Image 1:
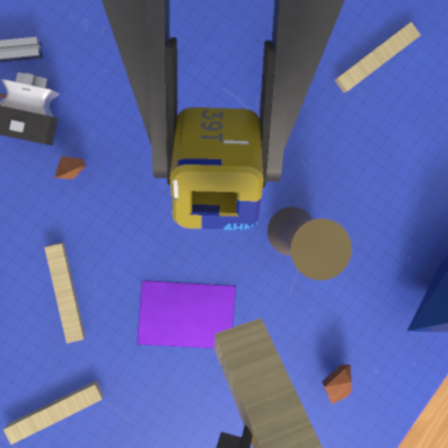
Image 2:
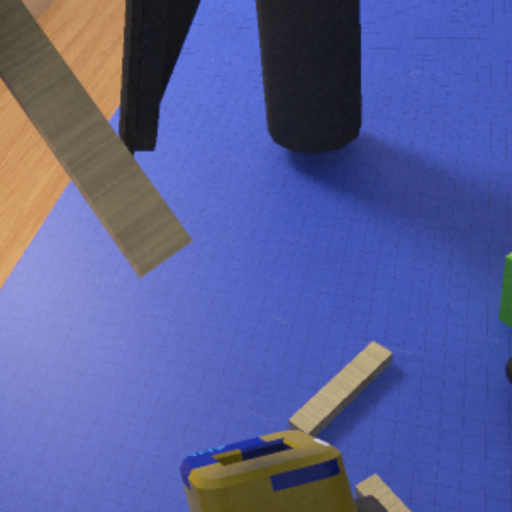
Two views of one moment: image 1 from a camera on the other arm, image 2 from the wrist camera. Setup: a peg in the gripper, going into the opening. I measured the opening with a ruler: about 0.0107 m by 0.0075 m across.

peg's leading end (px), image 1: [237, 333]
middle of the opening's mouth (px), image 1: [214, 203]
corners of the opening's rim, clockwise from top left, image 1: [190, 192], [238, 193], [236, 214], [191, 213]
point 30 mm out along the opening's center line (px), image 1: [210, 321]
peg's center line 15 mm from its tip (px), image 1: [269, 407]
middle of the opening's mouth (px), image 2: [254, 451]
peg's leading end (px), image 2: [165, 259]
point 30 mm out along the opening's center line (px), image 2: [203, 252]
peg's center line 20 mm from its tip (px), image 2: [94, 158]
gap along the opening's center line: 30.3 mm
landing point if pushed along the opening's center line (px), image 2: [214, 455]
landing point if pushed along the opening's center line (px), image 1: [236, 215]
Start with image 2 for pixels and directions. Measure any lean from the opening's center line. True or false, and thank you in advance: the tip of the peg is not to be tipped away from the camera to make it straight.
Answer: True
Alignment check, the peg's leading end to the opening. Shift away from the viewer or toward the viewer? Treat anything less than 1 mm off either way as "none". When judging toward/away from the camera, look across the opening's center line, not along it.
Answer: toward
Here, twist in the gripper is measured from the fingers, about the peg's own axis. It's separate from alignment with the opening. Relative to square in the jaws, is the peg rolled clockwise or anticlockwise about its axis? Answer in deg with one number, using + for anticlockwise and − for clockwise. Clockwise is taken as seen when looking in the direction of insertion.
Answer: 0
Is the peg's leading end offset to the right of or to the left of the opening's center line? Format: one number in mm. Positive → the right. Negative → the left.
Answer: -6.0
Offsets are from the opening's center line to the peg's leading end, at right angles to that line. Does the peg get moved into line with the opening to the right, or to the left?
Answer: right
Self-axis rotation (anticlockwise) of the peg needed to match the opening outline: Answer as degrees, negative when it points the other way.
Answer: 0
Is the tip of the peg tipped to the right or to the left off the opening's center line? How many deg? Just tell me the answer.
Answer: 21 degrees right
